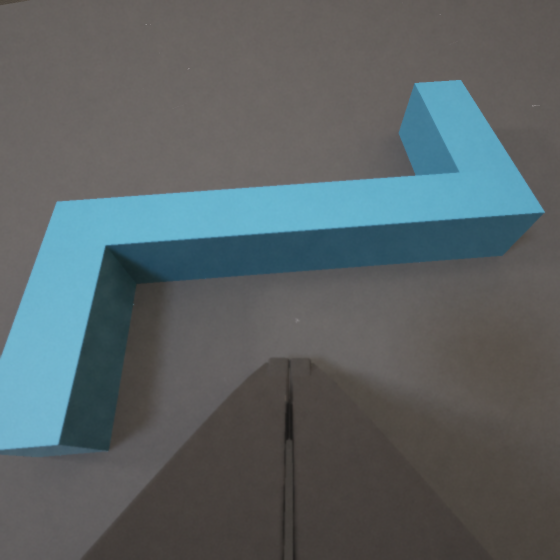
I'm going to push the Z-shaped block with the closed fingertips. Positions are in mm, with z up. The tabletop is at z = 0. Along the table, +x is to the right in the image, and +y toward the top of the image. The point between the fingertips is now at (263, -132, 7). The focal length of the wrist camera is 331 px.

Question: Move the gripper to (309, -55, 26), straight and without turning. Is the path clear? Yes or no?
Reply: No
